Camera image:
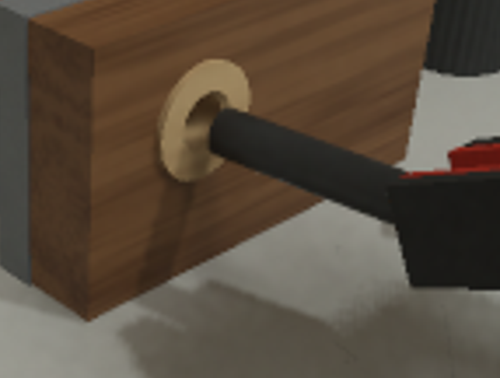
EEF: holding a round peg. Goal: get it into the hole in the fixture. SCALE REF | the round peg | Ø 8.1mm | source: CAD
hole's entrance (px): (206, 122)
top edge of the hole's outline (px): (218, 97)
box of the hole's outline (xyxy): [187, 96, 225, 147]
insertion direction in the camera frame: [-0.64, -0.42, 0.65]
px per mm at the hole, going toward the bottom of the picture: 6.3
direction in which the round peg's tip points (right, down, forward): [-0.73, -0.37, 0.58]
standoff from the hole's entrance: 3.5 mm
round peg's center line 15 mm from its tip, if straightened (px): (295, 165)
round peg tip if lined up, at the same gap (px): (222, 129)
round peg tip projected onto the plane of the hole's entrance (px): (206, 123)

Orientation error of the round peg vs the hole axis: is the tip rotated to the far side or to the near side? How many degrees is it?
near side, 5.8°

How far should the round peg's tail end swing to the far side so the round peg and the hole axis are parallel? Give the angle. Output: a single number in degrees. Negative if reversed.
-5.8

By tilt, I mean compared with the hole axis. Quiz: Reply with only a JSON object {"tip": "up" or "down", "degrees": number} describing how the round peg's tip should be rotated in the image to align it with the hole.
{"tip": "up", "degrees": 3.8}

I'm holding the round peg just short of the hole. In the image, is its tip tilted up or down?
Down
